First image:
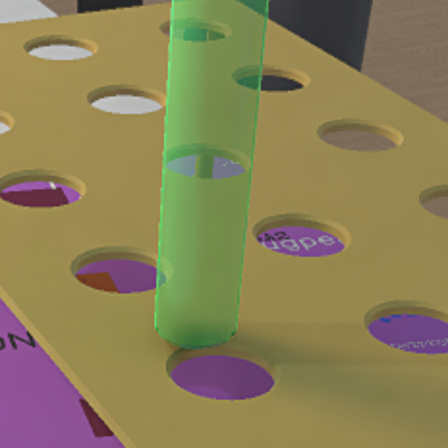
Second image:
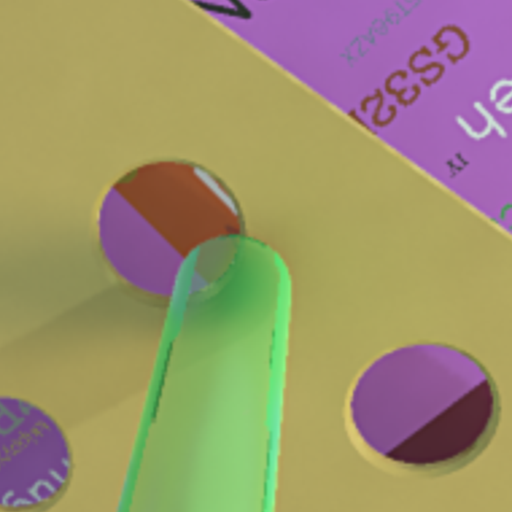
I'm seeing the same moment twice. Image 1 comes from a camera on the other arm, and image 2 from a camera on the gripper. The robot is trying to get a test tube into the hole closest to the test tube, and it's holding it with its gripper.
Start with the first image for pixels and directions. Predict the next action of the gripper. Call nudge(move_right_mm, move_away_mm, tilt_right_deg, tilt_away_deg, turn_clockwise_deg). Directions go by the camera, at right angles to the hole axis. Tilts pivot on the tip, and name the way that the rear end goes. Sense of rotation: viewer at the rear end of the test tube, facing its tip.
nudge(4.9, -7.9, 1, -1, 0)
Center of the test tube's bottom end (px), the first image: [195, 331]
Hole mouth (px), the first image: [223, 369]
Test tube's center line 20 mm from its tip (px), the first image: [204, 208]
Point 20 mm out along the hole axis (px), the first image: [237, 247]
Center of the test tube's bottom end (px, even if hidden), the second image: [233, 286]
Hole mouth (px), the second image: [166, 234]
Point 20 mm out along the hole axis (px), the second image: [142, 303]
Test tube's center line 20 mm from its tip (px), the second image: [221, 361]
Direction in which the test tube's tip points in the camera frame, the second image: [0.15, -0.51, 0.84]
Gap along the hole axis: 0.18 cm
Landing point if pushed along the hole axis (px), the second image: [234, 281]
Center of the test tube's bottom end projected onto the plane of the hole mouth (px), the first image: [194, 341]

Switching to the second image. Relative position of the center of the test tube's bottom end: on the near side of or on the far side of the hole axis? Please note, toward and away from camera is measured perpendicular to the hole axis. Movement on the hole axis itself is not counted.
Far side

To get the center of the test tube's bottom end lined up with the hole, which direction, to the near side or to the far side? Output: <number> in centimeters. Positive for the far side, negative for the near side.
-0.31
